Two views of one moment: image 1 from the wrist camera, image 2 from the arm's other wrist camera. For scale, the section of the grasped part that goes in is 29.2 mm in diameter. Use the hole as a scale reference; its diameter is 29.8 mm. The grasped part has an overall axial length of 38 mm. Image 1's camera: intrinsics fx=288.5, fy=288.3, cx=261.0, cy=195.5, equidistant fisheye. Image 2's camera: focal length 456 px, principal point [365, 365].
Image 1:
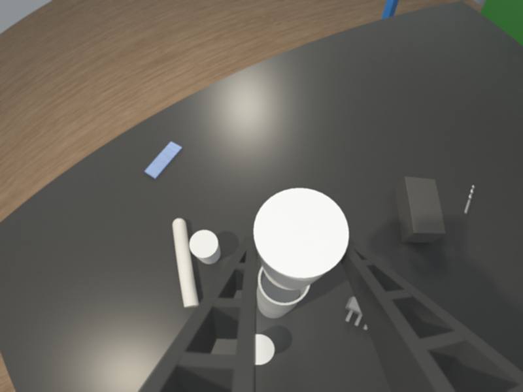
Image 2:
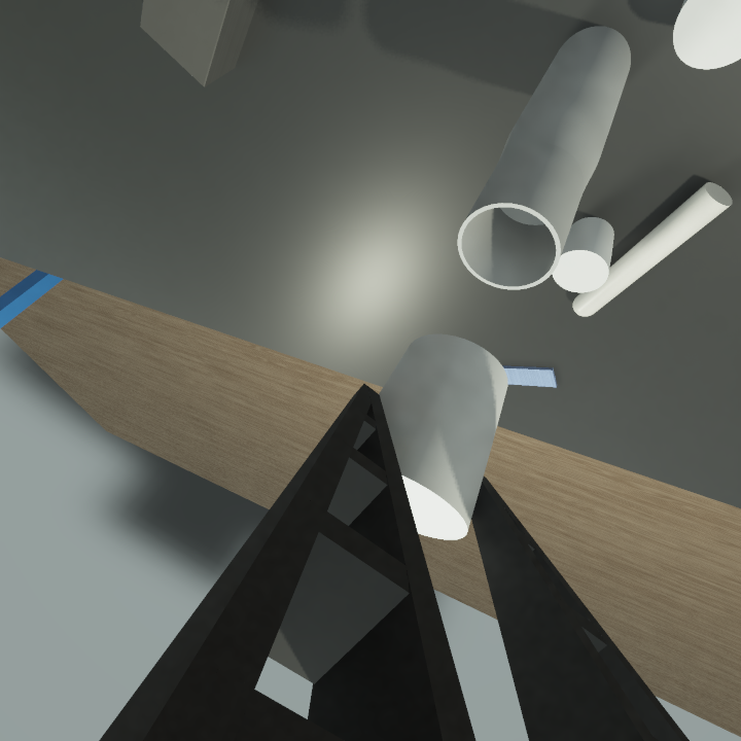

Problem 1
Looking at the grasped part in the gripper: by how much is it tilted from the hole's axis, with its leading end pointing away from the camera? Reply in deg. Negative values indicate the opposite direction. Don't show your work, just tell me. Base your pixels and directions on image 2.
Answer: -1.3
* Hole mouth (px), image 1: [284, 279]
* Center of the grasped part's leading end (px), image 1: [292, 260]
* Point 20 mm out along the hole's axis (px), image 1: [287, 273]
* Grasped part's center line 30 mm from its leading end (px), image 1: [299, 238]
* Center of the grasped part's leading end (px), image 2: [454, 371]
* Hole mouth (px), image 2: [506, 249]
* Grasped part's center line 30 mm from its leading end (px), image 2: [410, 472]
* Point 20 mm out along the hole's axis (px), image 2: [488, 289]
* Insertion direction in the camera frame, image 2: [0.44, -0.72, 0.53]
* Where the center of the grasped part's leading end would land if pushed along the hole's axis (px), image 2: [510, 249]
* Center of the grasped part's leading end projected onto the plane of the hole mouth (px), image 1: [283, 280]
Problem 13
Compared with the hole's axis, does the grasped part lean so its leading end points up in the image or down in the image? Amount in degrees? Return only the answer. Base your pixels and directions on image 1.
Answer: Down, 0.9°
